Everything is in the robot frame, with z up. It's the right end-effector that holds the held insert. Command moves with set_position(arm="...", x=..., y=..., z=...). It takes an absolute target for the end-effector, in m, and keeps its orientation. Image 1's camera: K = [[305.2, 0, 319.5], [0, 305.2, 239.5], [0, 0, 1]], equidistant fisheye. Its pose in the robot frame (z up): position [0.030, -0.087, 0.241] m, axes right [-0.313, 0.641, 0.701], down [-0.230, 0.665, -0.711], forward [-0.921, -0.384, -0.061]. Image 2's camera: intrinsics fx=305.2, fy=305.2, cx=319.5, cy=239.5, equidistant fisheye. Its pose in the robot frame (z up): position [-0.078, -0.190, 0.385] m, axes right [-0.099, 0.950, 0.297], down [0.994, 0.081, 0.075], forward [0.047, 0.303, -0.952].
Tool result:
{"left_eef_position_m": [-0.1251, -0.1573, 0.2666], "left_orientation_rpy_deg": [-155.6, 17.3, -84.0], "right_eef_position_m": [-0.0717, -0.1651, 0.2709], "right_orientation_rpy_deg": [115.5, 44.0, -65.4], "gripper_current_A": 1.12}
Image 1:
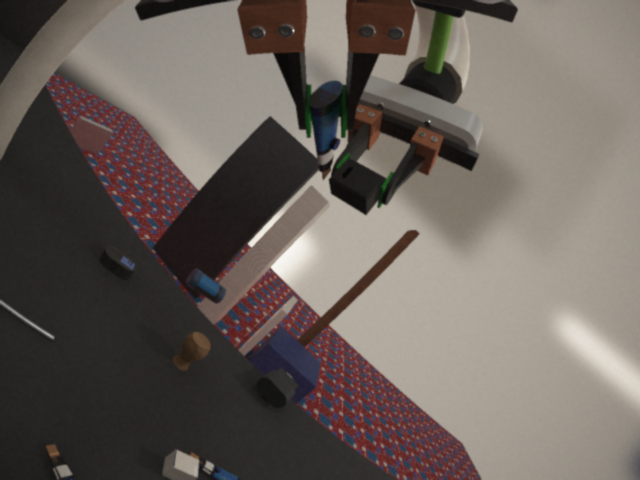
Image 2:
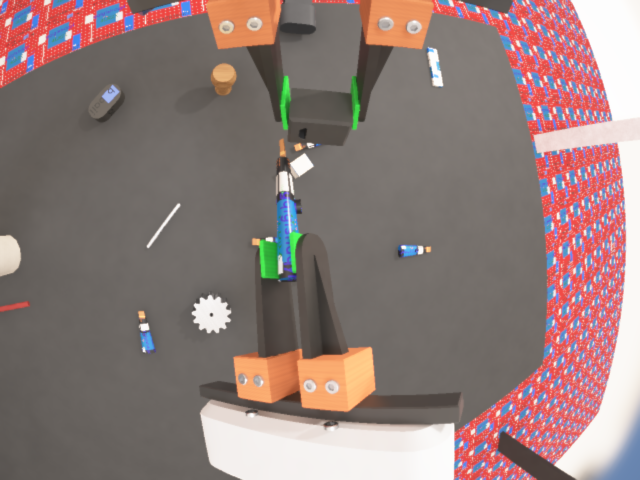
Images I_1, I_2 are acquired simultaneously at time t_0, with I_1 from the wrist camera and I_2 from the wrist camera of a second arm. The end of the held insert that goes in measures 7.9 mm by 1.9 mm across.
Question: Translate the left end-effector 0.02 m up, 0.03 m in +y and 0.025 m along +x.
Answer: set_position(arm="left", x=-0.1001, y=-0.1273, z=0.2866)
